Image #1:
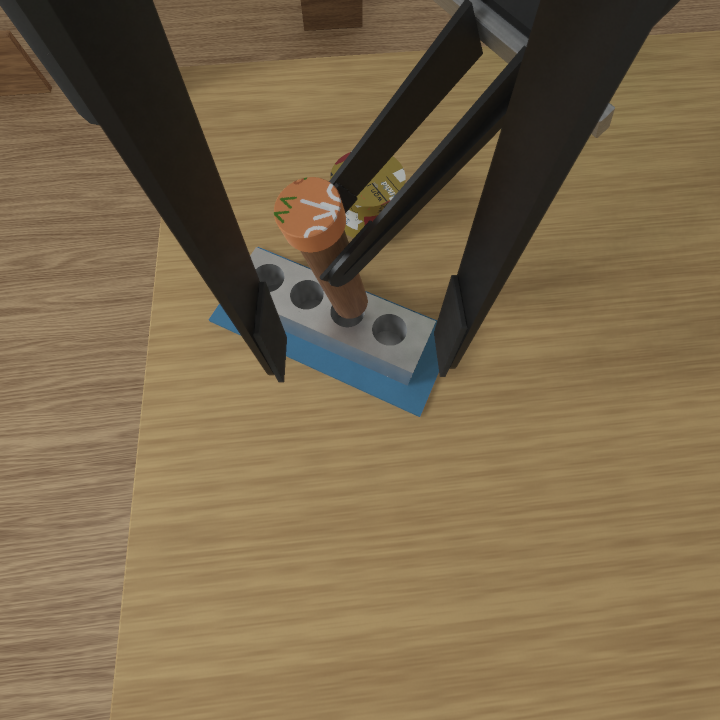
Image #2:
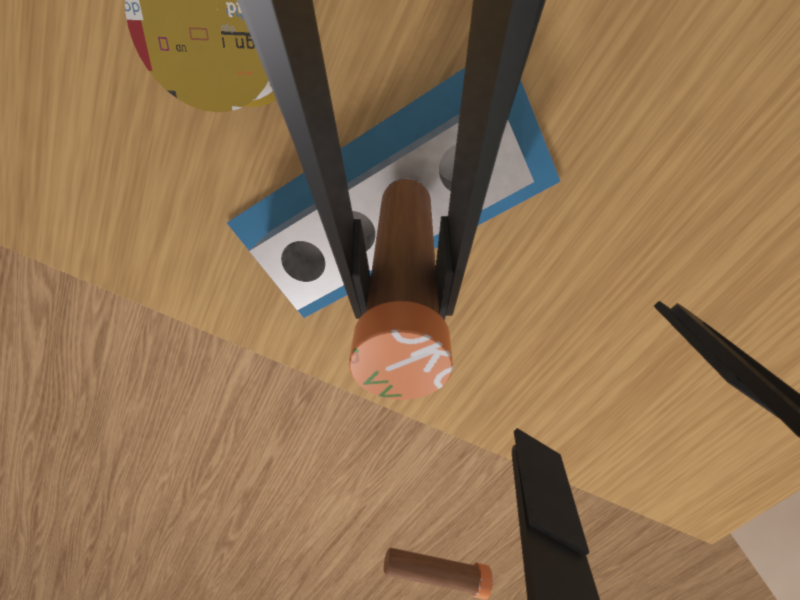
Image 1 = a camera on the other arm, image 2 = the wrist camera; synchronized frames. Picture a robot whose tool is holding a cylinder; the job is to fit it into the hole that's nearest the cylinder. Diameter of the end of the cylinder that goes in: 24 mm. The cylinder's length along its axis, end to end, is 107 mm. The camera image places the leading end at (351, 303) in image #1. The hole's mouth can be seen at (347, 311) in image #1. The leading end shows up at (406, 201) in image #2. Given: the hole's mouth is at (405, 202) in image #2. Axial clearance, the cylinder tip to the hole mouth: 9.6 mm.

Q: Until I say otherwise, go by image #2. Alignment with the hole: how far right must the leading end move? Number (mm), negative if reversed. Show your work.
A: Leading end at (406, 201), hole at (405, 202)
Gap along the axis ≈ 9.6 mm
Pushed straight in, it lands at (406, 196)
Its miss has a component of 0.6 px right
Scale that way ≈ 1.96 px/mm
Offset = 0.6 / 1.96 = 0.3 mm
Answer: -0.3
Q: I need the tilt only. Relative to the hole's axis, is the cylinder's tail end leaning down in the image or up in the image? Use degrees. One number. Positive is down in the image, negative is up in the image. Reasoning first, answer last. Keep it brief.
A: Leading end at (406, 201)
50 mm back along its center line: (404, 258)
If it were straight, that would be at (404, 235)
The difference has a component of 23.0 px down in the image
At about 2.45 px/mm, that's 23.0 / 2.45 = 9.4 mm
Its tail end leans asin(9.4 / 50) = 11° that way, so its leading end points up in the image
Answer: 11
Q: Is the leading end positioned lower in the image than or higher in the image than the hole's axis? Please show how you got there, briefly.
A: Leading end at (406, 201), hole at (405, 202)
Gap along the axis ≈ 9.6 mm
Pushed straight in, it lands at (406, 196)
Its miss has a component of 6.3 px up in the image
Scale that way ≈ 1.96 px/mm
Offset = 6.3 / 1.96 = 3.2 mm
Answer: Higher
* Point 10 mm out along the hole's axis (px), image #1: (347, 304)
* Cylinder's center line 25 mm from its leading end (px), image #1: (344, 288)
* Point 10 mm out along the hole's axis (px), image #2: (405, 208)
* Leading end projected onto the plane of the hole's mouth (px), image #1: (351, 309)
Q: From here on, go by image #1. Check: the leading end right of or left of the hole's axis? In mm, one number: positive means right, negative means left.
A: 2.9
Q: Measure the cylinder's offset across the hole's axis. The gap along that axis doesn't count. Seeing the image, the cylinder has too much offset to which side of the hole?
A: The right
